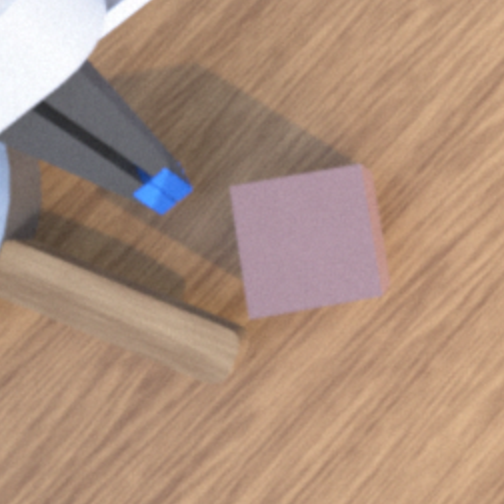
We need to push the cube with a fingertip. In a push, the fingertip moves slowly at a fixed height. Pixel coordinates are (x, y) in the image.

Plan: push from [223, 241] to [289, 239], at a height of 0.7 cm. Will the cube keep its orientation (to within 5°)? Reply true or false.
true
